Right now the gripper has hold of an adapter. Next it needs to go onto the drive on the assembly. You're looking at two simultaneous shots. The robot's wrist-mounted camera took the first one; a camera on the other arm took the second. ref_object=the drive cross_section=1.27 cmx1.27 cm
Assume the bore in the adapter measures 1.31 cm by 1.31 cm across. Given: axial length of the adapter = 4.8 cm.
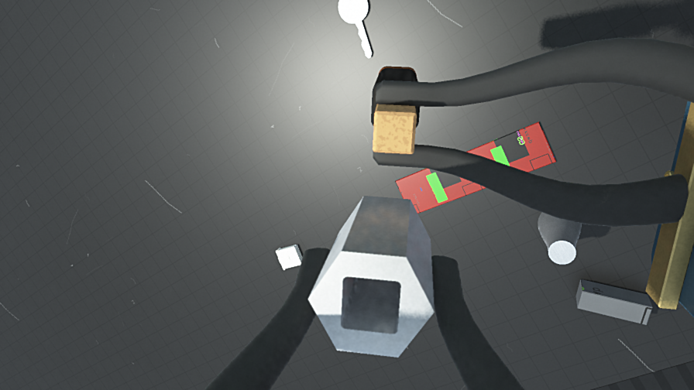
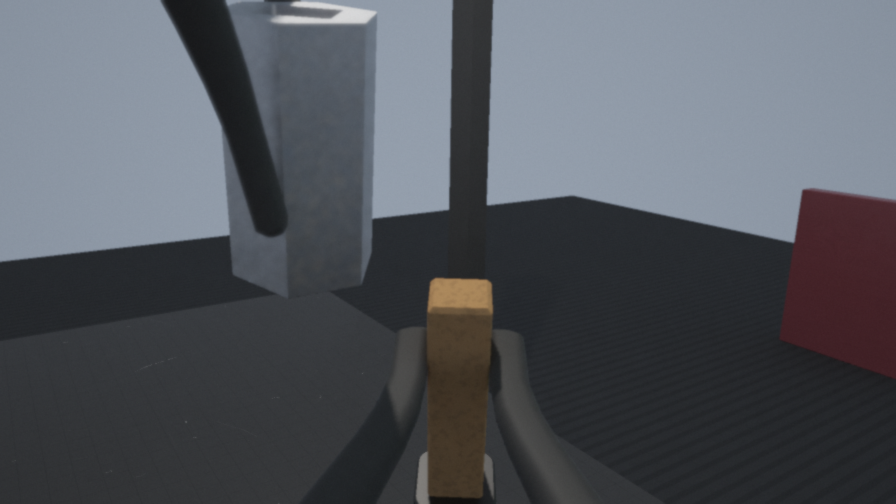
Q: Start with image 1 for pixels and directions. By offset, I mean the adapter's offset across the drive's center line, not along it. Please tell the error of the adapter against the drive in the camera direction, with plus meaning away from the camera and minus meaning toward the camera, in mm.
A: +31 mm
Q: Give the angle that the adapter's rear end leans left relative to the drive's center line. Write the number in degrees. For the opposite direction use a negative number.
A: 2
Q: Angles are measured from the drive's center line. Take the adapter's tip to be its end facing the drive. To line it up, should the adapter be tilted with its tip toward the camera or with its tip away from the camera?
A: Tilt it 3° with its tip toward the camera.
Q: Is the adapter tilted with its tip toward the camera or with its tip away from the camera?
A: It's tilted 3° with its tip away from the camera.
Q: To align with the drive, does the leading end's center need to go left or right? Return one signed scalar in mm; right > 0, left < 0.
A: 1
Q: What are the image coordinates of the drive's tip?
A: (394, 133)
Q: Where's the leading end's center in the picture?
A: (384, 235)
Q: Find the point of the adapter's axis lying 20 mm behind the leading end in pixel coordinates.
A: (379, 258)
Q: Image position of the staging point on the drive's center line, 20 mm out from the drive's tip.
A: (393, 148)
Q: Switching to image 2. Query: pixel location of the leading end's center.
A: (305, 264)
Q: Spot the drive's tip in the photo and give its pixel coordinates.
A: (460, 292)
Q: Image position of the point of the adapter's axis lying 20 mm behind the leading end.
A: (303, 169)
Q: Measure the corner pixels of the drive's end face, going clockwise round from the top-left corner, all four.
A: (435, 278), (486, 279), (487, 308), (432, 306)
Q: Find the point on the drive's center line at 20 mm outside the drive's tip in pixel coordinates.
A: (463, 202)
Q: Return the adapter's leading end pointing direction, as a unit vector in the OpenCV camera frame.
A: [-0.07, 0.89, 0.44]
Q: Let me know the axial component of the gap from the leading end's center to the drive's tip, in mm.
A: 5 mm
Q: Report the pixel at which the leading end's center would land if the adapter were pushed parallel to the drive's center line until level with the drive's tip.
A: (307, 285)
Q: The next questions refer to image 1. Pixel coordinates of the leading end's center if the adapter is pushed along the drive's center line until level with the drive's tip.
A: (385, 229)
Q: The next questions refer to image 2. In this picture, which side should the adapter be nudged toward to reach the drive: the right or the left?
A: It should be nudged toward the right.
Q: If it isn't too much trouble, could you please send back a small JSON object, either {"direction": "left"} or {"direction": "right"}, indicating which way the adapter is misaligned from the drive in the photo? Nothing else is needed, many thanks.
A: {"direction": "left"}
